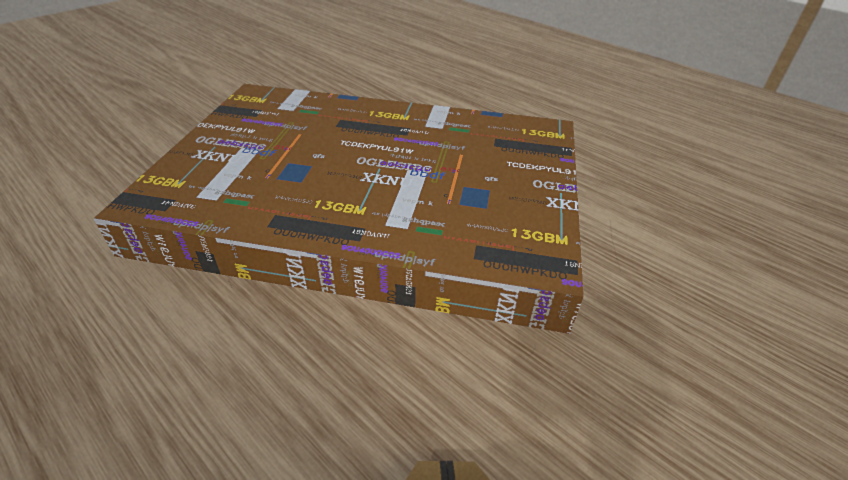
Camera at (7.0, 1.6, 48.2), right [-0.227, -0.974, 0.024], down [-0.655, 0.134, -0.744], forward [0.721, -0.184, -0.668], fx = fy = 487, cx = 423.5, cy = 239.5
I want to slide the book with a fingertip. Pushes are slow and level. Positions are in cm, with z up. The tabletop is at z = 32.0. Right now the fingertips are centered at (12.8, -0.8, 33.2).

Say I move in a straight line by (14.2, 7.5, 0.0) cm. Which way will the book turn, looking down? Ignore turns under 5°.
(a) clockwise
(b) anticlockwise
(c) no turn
a
